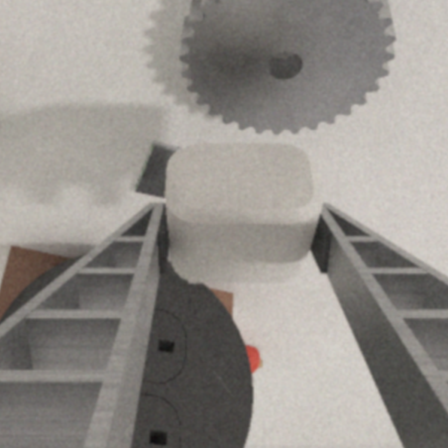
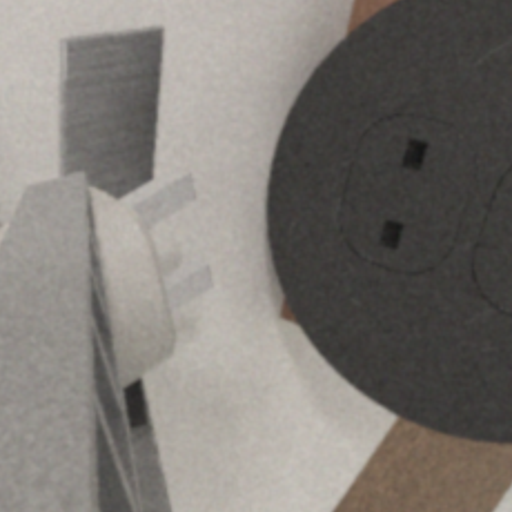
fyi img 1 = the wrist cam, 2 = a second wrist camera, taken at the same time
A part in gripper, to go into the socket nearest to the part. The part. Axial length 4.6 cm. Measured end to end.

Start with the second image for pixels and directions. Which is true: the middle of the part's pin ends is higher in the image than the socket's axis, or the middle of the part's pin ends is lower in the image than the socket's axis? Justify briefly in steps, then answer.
Tip at [197, 228], socket at [402, 195]
Gap along the axis ≈ 81.4 mm
Pushed straight in, it lands at [408, 181]
Its miss has a component of 13.1 px up in the image
Scale that way ≈ 3.79 px/mm
Offset = 13.1 / 3.79 = 3.5 mm
So: Higher
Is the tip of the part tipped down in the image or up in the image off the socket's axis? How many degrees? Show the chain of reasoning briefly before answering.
Tip at [197, 228]
20 mm back along its center line: [117, 277]
If it were straight, that would be at [124, 244]
The difference has a component of 30.0 px down in the image
At about 5.23 px/mm, that's 30.0 / 5.23 = 5.7 mm
Its rear end leans asin(5.7 / 20) = 17° that way, so its tip points up in the image
So: Up, 17°
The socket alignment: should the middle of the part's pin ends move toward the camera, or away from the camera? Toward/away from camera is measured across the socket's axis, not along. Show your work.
The second image: tip at [197, 228], socket at [402, 195]
The first image: tip at [234, 278], socket at [142, 342]
Let g be the gap along the axis, d the offset away from the second image's camera, and s the offset downward in the second image
s ≈ -3.5 mm
In the second image it looks 37.3 mm out along the axis: 0.48 g + 0.88 d + 0.01 s = 37.3
In the first image it looks 3.3 mm across the axis (down is positive): -0.95 d - 0.32 s = 3.3
Solving: g = 82.0 mm, d = -2.3 mm
So: Away
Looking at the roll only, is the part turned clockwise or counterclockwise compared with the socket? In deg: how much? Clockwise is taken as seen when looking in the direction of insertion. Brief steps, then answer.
Across its tip, its midline runs from [185, 167] to [208, 282]
Matched to the socket, that would run from [186, 168] to [207, 282]
So it's rolled about 1° counterclockwise
So: Counterclockwise, 1°
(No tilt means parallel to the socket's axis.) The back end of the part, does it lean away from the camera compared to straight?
Yes
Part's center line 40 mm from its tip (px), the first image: [241, 192]
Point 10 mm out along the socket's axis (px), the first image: [149, 336]
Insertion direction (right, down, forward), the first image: [-0.40, 0.44, 0.80]
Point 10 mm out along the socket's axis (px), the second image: [382, 200]
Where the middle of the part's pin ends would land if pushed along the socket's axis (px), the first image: [151, 344]
